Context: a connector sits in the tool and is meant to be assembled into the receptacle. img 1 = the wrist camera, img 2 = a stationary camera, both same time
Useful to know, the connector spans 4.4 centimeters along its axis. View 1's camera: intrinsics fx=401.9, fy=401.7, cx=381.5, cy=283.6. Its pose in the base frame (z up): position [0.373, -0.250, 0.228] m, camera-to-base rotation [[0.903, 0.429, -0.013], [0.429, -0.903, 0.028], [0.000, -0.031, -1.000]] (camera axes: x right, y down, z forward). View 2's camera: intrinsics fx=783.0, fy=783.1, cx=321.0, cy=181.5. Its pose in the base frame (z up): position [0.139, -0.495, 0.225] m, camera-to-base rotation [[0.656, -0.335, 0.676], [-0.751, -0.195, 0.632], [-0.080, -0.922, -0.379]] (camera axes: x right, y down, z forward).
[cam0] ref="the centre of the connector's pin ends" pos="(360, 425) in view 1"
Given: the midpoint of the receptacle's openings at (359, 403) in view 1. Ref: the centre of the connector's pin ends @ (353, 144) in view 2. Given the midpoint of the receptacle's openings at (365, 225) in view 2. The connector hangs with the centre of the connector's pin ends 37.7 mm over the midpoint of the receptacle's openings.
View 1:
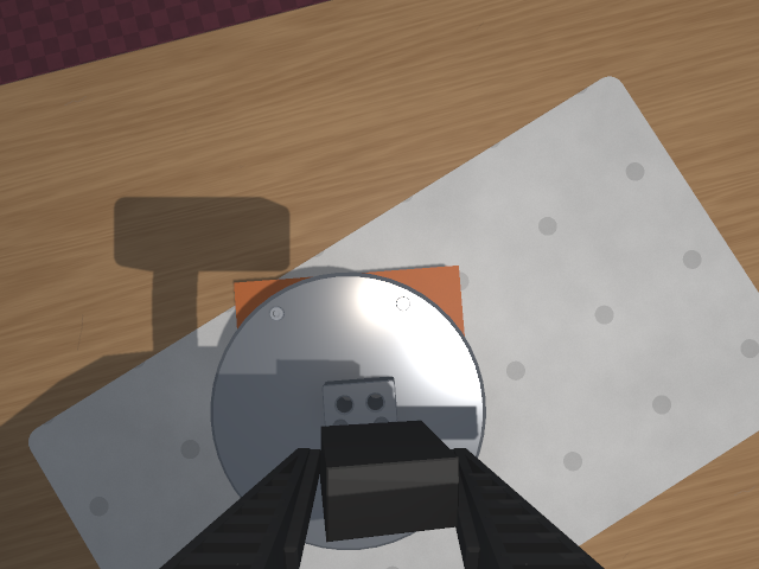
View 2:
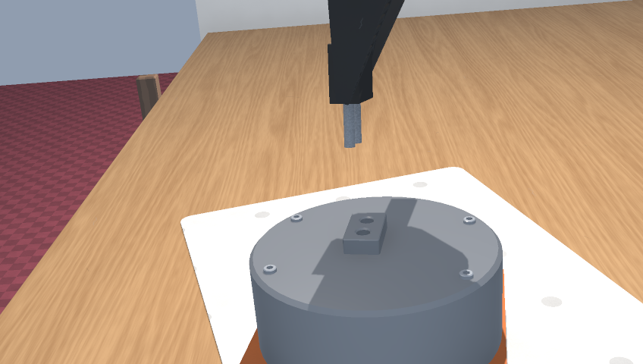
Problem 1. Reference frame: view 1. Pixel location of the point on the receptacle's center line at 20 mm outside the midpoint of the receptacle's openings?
(356, 419)
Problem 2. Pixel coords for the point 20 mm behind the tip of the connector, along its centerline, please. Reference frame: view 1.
(372, 451)
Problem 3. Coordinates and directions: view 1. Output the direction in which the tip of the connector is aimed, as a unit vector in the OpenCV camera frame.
[-0.19, 0.04, 0.98]
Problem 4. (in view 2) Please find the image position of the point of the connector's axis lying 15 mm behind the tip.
(352, 110)
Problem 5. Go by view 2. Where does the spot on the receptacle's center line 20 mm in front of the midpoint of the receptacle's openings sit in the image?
(362, 184)
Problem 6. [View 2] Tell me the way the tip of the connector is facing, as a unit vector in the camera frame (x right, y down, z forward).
[0.04, 0.98, 0.20]
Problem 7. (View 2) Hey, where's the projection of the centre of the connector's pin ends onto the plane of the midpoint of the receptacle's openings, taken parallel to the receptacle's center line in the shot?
(358, 222)
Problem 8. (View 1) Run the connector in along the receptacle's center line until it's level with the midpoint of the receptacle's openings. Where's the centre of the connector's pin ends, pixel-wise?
(366, 394)
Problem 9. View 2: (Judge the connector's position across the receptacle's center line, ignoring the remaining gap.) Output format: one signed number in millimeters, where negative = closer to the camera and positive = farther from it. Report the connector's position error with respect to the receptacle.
3.2
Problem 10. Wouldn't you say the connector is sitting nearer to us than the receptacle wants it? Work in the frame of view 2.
No
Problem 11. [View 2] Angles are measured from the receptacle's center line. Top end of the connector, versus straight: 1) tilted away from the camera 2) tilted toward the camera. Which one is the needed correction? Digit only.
2
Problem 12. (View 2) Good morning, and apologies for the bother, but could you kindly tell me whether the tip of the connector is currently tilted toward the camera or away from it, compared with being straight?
Toward
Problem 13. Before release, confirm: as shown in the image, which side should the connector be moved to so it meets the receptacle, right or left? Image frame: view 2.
Right
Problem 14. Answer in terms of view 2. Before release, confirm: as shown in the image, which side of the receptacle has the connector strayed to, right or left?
Left
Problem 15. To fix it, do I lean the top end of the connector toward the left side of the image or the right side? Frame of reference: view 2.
Left side
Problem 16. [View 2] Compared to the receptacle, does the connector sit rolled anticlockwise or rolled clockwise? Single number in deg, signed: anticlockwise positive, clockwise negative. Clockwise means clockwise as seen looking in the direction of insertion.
-4
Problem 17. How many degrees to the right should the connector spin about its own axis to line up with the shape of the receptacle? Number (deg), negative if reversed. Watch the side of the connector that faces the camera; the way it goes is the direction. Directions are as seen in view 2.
4
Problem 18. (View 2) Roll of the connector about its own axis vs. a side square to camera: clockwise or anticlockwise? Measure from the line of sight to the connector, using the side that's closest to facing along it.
Clockwise
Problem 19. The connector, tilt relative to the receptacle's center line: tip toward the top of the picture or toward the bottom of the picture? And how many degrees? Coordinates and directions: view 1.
1° down
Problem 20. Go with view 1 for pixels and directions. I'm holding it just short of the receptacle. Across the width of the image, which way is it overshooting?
To the right.
